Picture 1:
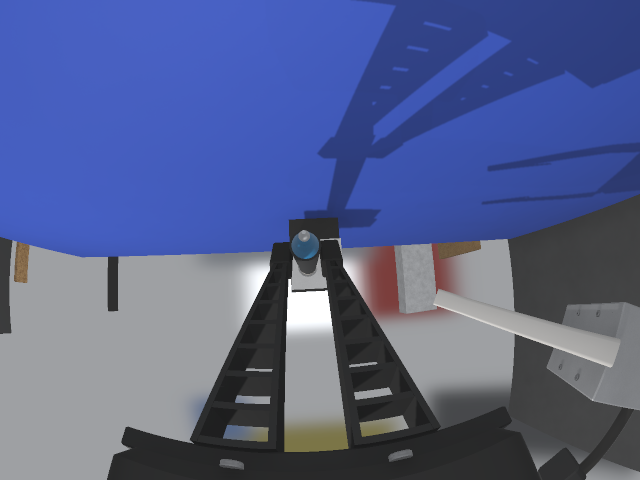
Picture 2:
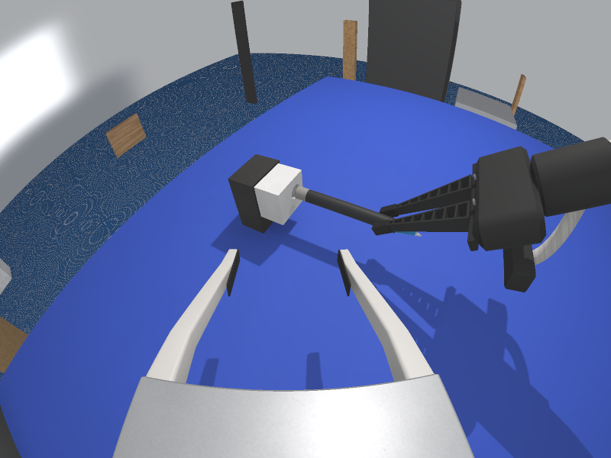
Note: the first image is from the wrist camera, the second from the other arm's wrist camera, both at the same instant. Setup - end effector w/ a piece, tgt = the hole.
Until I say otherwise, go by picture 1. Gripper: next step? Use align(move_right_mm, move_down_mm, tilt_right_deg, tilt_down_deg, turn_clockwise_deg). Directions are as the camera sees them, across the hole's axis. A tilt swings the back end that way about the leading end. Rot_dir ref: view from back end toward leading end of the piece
align(-0.1, 0.0, 0, 0, 0)
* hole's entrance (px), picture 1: x=307, y=267
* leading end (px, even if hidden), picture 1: x=308, y=266
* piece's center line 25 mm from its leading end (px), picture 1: x=307, y=264
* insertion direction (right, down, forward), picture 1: [-0.04, 0.19, 0.98]
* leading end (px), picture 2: x=297, y=192
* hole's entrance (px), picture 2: x=295, y=191
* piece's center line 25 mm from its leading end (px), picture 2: x=317, y=198
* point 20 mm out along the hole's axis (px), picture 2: x=311, y=196
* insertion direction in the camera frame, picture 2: [-0.87, -0.34, 0.35]
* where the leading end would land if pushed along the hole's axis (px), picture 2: x=295, y=191
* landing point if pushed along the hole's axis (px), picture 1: x=308, y=267
